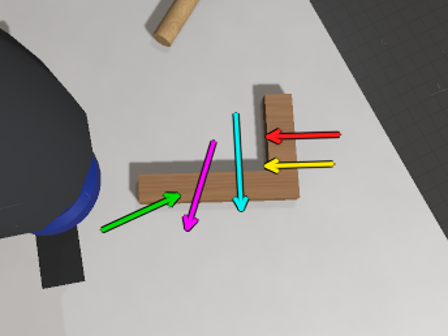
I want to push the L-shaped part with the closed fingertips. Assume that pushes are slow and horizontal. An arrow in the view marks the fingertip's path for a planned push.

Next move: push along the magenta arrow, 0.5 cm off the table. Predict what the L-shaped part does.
It slides, and turns counterclockwise by about 35° (seen from above).

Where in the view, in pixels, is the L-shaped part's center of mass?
[238, 169]

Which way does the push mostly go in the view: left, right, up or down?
down
